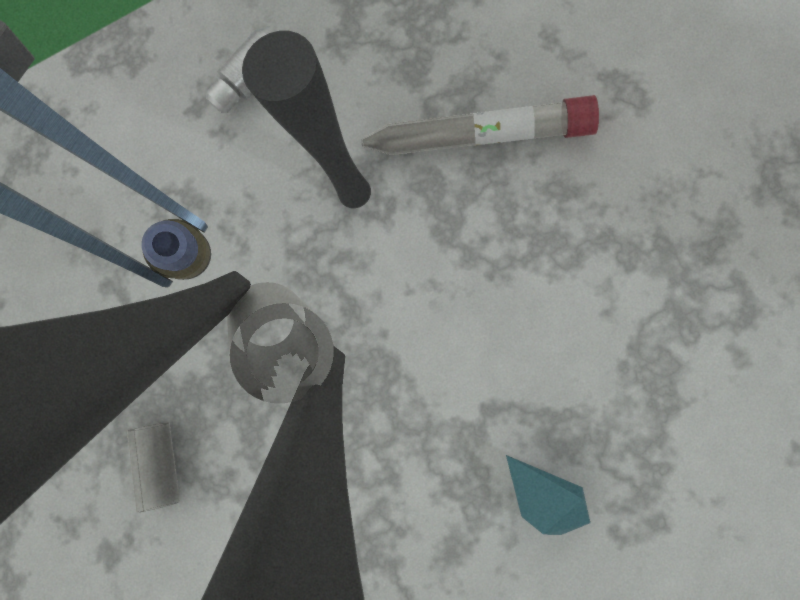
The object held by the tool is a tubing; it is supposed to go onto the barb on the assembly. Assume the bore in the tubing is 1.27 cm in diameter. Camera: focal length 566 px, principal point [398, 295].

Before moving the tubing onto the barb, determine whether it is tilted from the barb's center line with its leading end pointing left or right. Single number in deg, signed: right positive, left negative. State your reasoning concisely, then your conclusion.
Leading end at [266, 320]
30 mm back along its center line: [279, 346]
If it were straight, that would be at [274, 330]
The difference has a component of 4.9 px right
At about 5.46 px/mm, that's 4.9 / 5.46 = 0.9 mm
Its rear end leans asin(0.9 / 30) = 2° that way, so its leading end points left
=> -2

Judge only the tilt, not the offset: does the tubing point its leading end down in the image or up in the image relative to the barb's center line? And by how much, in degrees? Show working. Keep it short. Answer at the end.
Leading end at [266, 320]
30 mm back along its center line: [279, 346]
If it were straight, that would be at [274, 330]
The difference has a component of 16.5 px down in the image
At about 5.34 px/mm, that's 16.5 / 5.34 = 3.1 mm
Its rear end leans asin(3.1 / 30) = 6° that way, so its leading end points up in the image
=> 6° up

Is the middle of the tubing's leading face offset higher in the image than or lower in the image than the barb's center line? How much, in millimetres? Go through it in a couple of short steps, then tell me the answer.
Leading end at [266, 320], barb at [165, 244]
Gap along the axis ≈ 9.6 mm
Pushed straight on, it lands at [264, 317]
Its miss has a component of 73.6 px down in the image
Scale that way ≈ 4.04 px/mm
Offset = 73.6 / 4.04 = 18.2 mm
=> 18.2 mm lower

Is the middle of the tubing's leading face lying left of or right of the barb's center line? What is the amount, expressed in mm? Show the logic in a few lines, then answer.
Leading end at [266, 320], barb at [165, 244]
Gap along the axis ≈ 9.6 mm
Pushed straight on, it lands at [264, 317]
Its miss has a component of 98.5 px right
Scale that way ≈ 4.24 px/mm
Offset = 98.5 / 4.24 = 23.2 mm
=> 23.2 mm right

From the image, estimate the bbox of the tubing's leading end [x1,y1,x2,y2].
[227, 282, 304, 357]

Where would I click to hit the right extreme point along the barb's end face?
[186, 244]

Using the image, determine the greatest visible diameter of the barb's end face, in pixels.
43

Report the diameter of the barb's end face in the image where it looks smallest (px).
39

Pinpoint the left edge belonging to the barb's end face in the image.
[144, 243]

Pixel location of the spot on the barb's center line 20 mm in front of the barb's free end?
[154, 237]

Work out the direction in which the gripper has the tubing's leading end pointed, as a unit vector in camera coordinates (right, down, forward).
[-0.30, -0.13, 0.95]
